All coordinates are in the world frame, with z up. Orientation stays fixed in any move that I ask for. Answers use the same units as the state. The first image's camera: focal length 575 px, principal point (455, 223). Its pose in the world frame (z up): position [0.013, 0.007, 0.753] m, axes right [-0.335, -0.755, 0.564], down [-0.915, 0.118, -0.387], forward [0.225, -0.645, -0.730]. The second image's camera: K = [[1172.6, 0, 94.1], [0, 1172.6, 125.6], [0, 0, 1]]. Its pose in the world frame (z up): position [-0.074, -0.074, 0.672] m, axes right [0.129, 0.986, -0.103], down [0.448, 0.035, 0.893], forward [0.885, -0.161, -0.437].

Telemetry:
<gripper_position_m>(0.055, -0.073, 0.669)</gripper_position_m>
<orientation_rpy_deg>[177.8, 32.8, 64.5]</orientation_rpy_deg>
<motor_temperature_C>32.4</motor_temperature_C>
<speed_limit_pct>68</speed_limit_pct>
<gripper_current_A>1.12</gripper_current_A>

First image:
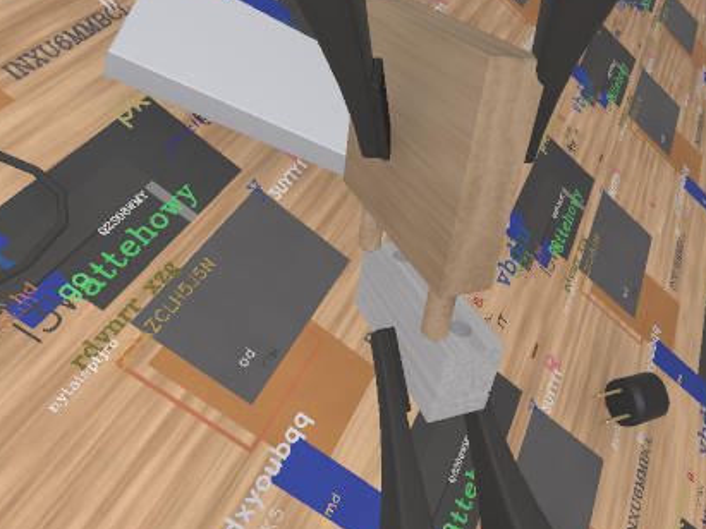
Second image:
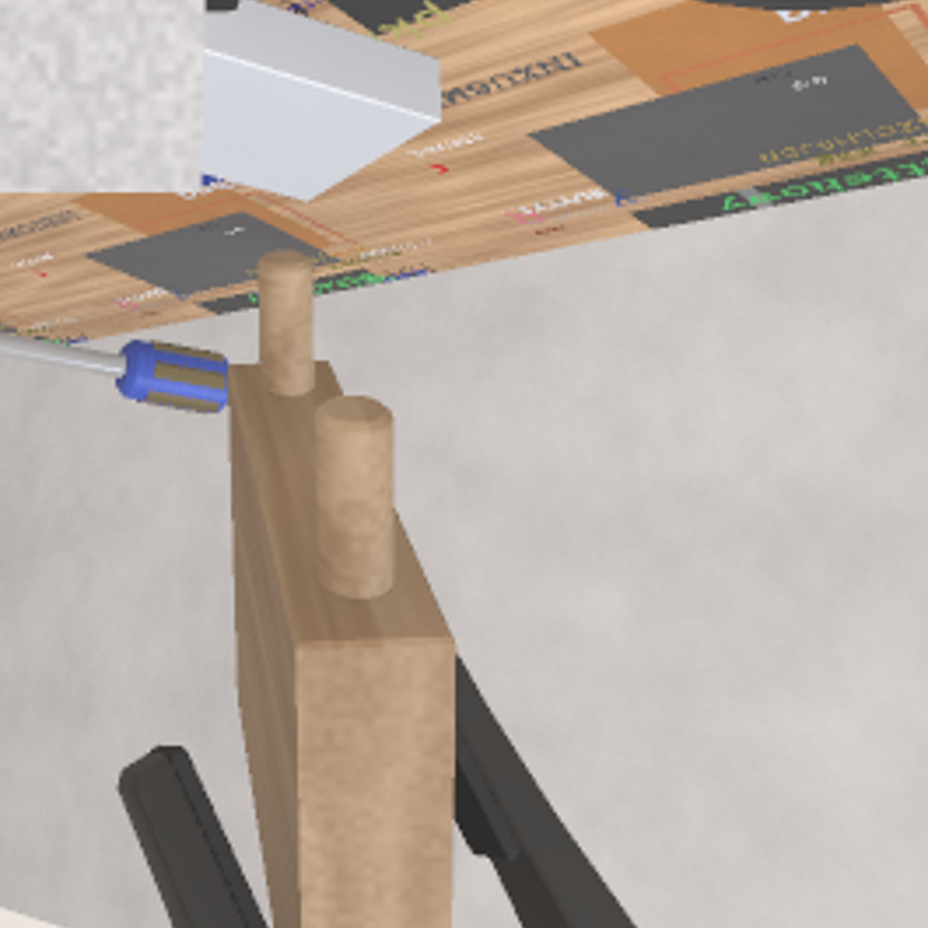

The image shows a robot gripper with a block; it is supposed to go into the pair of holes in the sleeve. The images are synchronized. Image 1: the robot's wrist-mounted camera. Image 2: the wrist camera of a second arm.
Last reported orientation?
[177.8, 32.8, 64.5]
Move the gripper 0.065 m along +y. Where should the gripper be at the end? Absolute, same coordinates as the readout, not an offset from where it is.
(0.055, -0.008, 0.669)
